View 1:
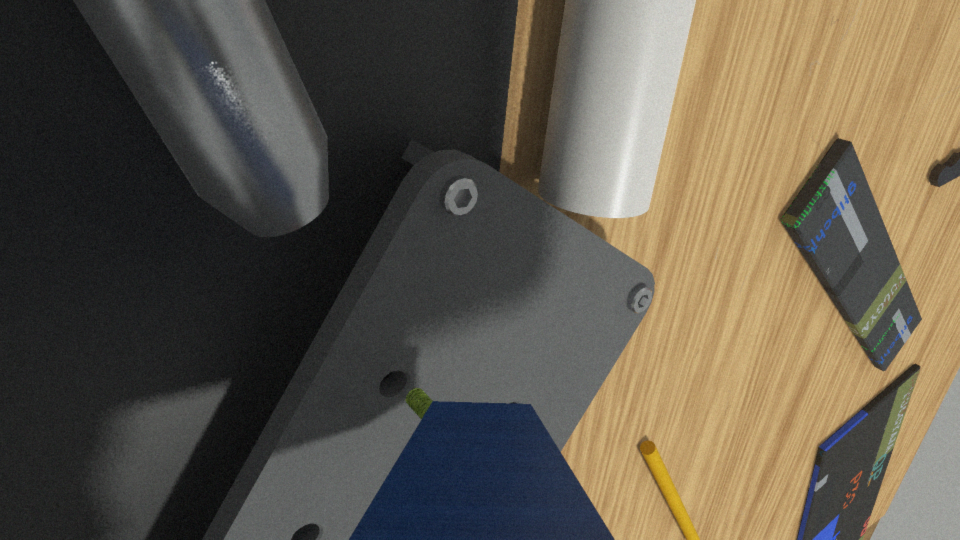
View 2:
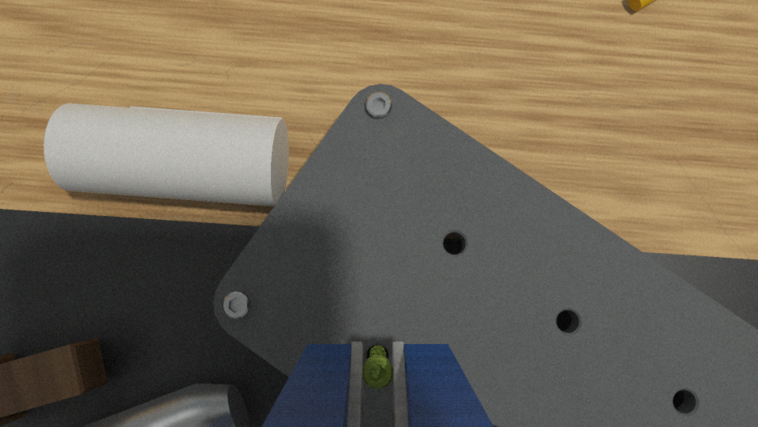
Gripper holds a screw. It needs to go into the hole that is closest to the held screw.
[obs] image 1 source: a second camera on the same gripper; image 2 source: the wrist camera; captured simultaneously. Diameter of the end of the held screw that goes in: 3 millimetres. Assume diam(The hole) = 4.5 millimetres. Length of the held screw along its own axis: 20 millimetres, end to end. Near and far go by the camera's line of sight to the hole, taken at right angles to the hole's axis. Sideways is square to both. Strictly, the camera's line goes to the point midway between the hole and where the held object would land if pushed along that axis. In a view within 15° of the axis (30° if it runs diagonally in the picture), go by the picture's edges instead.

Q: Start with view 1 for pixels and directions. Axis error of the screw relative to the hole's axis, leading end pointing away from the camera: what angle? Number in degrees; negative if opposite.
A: 0.0
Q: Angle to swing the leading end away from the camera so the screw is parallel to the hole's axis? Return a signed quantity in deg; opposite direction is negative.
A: 0.0
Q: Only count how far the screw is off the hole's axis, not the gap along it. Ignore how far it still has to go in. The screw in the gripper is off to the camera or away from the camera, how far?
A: Away from the camera, 1 mm.
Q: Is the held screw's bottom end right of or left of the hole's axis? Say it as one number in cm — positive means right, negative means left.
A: 0.1
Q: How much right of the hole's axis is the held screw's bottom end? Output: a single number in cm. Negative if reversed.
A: 0.1
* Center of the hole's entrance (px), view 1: (394, 385)
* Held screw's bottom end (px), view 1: (414, 396)
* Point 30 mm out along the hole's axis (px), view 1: (521, 526)
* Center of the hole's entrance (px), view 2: (377, 356)
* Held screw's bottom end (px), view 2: (377, 353)
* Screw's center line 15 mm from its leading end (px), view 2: (377, 367)
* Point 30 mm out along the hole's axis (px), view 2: (377, 390)
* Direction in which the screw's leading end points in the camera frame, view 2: [0.00, 0.10, 1.00]
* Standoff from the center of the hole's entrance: 0.4 cm
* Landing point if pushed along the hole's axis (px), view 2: (377, 350)
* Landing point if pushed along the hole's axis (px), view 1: (402, 382)
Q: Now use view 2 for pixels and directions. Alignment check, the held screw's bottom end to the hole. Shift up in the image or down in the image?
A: Down
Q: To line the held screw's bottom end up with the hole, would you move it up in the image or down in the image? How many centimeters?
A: 0.1 cm down
